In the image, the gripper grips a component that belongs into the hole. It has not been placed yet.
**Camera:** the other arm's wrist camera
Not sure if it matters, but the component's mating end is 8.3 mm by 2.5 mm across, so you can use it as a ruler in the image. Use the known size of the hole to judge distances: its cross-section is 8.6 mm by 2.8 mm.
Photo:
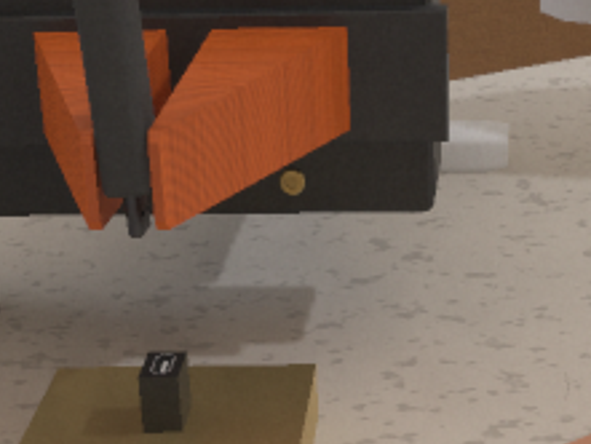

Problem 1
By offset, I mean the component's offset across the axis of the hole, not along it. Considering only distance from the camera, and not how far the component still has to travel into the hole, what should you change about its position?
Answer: Move it farther from the camera
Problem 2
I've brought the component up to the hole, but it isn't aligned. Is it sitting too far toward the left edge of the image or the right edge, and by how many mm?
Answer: The left edge, 1.8 mm
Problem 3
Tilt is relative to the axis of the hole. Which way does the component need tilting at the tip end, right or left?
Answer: Left
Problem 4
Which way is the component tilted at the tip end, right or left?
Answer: Right
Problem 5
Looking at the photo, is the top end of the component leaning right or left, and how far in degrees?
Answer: Left, 3°
